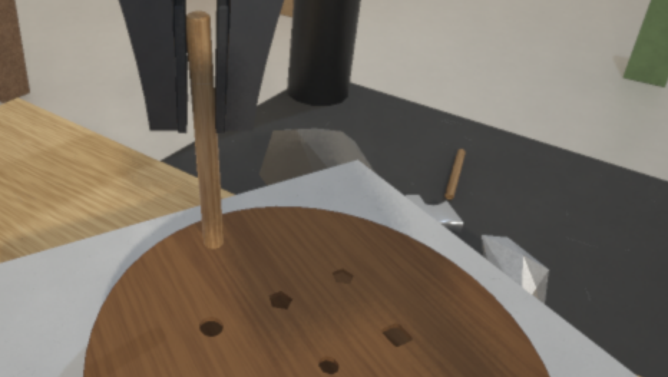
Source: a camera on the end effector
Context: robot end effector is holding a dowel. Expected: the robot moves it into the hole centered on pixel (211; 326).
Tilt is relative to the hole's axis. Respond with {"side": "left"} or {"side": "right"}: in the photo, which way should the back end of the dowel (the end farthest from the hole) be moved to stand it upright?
{"side": "right"}

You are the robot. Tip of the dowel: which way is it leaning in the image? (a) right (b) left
a

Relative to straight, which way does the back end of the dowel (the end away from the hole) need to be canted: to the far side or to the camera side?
Far side

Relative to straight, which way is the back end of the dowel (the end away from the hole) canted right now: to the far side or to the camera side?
Camera side

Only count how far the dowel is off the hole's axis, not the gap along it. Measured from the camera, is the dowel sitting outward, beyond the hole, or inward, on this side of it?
Outward

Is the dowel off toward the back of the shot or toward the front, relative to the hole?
Toward the back

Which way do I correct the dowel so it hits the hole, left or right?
left
